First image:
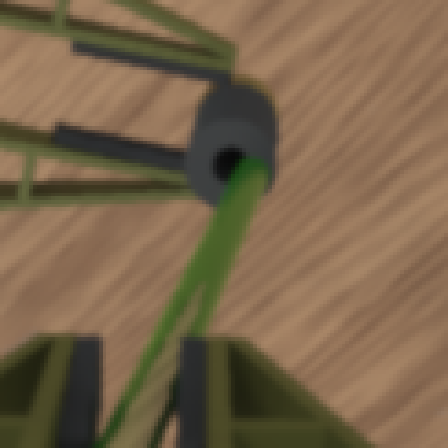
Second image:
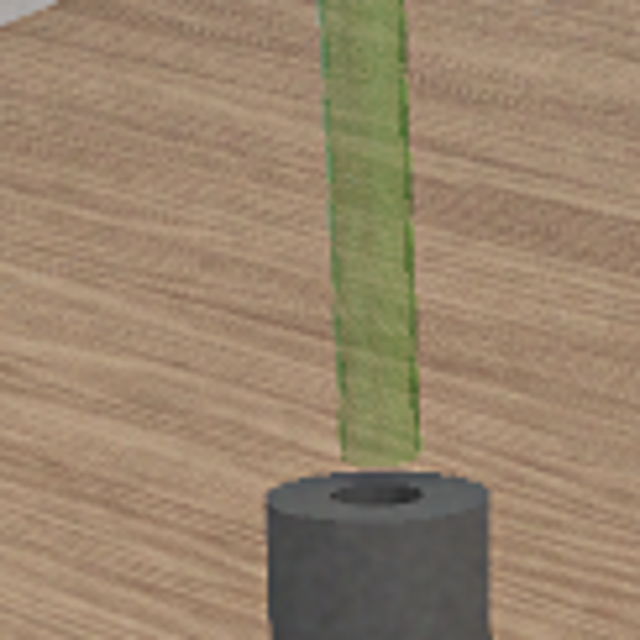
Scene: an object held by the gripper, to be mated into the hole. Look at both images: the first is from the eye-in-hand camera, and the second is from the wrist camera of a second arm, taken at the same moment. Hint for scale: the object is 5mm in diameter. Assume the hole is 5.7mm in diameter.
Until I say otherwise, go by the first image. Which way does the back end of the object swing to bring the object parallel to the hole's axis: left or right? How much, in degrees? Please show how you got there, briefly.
Tip at [252, 174]
50 mm back along its center line: [219, 247]
If it were straight, that would be at [245, 263]
The difference has a component of 26.6 px left
At about 8.31 px/mm, that's 26.6 / 8.31 = 3.2 mm
Its back end leans asin(3.2 / 50) = 4° that way, so its tip points right
So: 4° right
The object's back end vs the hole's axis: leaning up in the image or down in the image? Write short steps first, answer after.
Tip at [252, 174]
50 mm back along its center line: [219, 247]
If it were straight, that would be at [245, 263]
The difference has a component of 15.2 px up in the image
At about 8.1 px/mm, that's 15.2 / 8.1 = 1.9 mm
Its back end leans asin(1.9 / 50) = 2° that way, so its tip points down in the image
So: Up
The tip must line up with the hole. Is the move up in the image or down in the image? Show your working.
Tip at [252, 174], hole at [230, 165]
Gap along the axis ≈ 1.7 mm
Pushed straight in, it lands at [252, 171]
Its miss has a component of 5.5 px down in the image
Scale that way ≈ 6.76 px/mm
Offset = 5.5 / 6.76 = 0.8 mm
So: Up
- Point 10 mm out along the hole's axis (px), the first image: [229, 180]
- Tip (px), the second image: [380, 455]
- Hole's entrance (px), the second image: [377, 495]
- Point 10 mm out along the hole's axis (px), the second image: [374, 327]
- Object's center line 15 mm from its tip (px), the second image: [370, 206]
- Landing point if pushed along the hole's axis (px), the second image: [381, 482]
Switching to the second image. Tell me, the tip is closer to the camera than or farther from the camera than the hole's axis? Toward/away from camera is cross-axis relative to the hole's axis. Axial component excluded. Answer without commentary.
Farther
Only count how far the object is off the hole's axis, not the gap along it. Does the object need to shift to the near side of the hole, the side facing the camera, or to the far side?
near
